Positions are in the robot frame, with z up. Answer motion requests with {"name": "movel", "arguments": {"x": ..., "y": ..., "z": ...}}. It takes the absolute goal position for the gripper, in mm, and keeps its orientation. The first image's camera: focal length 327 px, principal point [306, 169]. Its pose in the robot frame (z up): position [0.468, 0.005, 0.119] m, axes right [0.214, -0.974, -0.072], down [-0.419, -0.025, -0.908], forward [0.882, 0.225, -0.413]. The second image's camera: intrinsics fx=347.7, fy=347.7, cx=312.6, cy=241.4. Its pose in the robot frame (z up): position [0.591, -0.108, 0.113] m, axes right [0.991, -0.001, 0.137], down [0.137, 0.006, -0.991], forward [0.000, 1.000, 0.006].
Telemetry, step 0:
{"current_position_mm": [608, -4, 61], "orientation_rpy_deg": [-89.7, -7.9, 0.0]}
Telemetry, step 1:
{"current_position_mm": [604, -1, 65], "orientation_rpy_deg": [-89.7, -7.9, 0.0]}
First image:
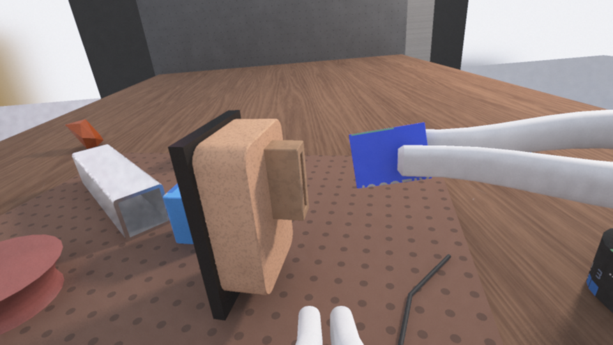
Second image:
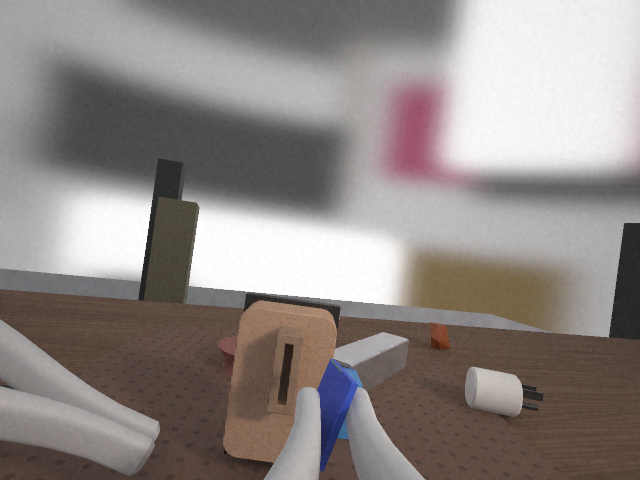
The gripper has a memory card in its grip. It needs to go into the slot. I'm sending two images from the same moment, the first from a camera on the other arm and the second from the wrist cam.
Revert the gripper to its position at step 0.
{"name": "movel", "arguments": {"x": 608, "y": -4, "z": 61}}
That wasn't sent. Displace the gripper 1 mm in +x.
{"name": "movel", "arguments": {"x": 605, "y": -1, "z": 65}}
